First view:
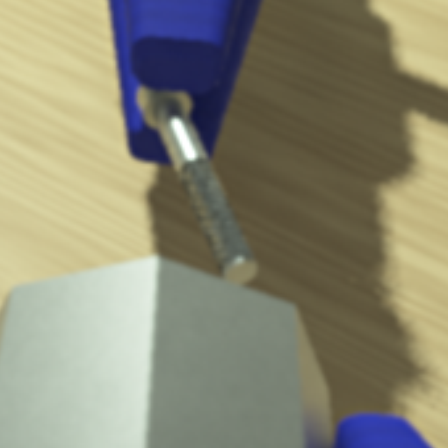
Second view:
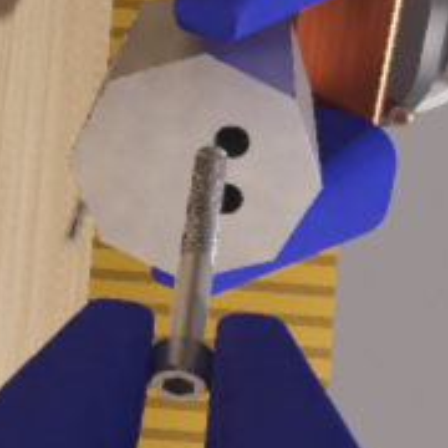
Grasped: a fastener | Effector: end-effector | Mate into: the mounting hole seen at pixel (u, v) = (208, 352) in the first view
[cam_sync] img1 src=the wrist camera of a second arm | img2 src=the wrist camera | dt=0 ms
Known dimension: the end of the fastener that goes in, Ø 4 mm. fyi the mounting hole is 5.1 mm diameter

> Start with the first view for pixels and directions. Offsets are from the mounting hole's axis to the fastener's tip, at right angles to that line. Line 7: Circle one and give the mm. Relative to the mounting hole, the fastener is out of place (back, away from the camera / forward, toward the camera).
Back, away from the camera, 3 mm

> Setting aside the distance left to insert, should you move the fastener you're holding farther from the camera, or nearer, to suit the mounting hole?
Nearer

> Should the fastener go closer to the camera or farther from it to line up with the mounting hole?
Closer

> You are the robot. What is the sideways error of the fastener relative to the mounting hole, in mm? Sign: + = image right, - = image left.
+3 mm

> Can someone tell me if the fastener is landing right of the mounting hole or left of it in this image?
It's landing right of it.

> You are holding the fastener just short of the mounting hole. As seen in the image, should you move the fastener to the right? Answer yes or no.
No

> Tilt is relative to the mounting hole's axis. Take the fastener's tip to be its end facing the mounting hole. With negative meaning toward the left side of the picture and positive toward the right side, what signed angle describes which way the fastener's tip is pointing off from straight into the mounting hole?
+18°
